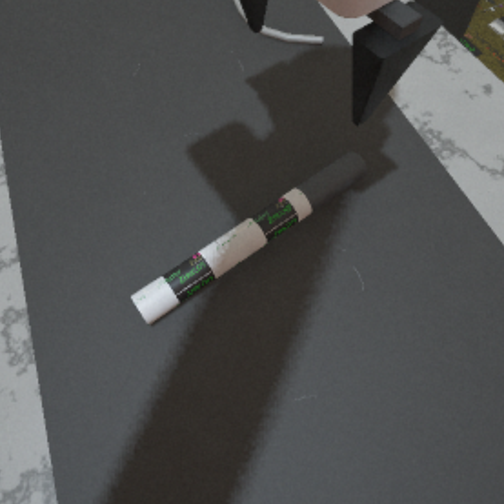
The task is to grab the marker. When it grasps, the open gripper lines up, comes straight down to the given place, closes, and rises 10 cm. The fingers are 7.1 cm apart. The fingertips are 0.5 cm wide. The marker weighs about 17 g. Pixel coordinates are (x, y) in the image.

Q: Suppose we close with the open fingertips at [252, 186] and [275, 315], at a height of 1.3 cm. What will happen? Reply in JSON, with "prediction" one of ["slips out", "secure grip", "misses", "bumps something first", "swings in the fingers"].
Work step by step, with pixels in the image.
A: Way in: clear.
The fingers overlap it by 0.3 cm from their tips.
They meet a corner or a slope.
That's too steep for friction to hold.
Answer: {"prediction": "slips out"}
